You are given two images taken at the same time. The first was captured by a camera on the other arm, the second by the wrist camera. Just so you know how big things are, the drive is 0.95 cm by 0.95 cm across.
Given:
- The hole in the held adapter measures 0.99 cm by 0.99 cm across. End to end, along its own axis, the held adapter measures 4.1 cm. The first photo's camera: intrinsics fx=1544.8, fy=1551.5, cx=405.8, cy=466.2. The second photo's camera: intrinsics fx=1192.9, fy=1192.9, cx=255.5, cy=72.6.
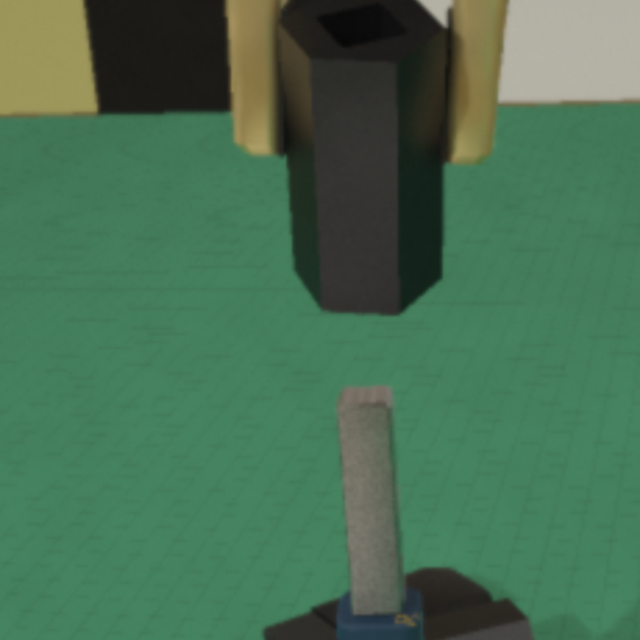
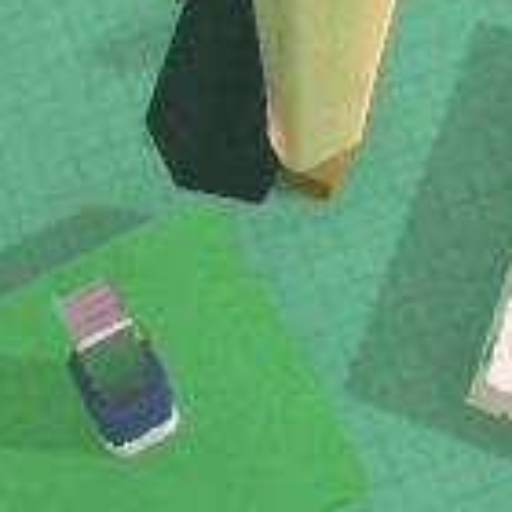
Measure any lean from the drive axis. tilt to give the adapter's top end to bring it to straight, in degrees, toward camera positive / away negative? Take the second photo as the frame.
+9.1°
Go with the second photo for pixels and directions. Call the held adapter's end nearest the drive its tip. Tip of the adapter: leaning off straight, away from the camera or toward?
Toward
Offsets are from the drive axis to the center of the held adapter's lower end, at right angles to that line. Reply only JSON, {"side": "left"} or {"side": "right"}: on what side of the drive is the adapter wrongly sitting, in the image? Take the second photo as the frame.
{"side": "right"}
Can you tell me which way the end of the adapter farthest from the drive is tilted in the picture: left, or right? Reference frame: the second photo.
Right
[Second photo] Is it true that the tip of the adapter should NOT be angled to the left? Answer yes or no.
yes
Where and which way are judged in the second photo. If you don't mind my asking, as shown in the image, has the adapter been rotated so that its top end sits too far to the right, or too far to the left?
Its top end sits 17.9° too far to the right.
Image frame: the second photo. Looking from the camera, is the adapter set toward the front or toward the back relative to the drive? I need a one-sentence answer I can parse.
It is set toward the back.
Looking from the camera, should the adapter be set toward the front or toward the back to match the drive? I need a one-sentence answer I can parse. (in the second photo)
It should be set toward the front.
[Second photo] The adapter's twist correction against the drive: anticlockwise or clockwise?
The twist correction is clockwise.
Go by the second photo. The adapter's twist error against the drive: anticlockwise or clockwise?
The twist error is anticlockwise.
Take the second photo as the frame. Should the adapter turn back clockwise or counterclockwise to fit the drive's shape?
clockwise
